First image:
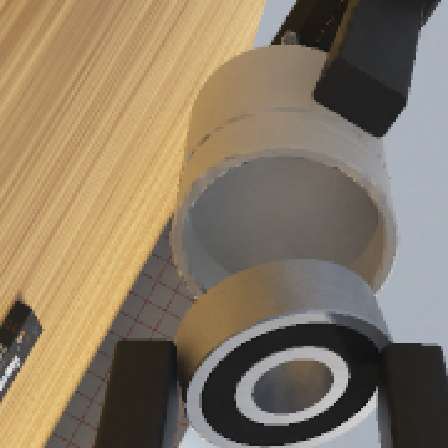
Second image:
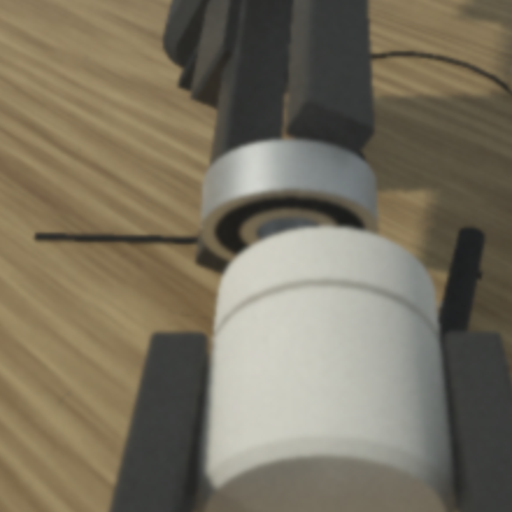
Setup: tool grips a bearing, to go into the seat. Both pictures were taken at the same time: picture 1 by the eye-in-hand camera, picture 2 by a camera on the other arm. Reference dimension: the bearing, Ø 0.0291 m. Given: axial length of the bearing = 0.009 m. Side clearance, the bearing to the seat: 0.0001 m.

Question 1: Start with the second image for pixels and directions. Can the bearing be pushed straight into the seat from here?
Not yet. Swing the bearing's rear end 2 deg to the right and 16 deg further from the camera, pivoting on its leading end. Shift the bearing 6.1 mm to the right and 2.1 mm further from the camera. Then push it straight in.
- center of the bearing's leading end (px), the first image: (277, 334)
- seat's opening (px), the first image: (284, 244)
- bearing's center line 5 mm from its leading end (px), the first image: (285, 363)
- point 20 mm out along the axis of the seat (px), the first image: (284, 336)
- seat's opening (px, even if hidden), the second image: (326, 300)
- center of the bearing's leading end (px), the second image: (290, 232)
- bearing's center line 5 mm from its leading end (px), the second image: (289, 205)
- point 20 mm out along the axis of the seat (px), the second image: (327, 208)
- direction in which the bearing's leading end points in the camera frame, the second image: [0.02, 0.82, -0.58]
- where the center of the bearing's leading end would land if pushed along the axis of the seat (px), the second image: (287, 290)
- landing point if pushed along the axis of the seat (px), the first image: (277, 280)

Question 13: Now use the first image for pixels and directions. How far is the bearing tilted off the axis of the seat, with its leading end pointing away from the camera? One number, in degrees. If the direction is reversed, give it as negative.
-10
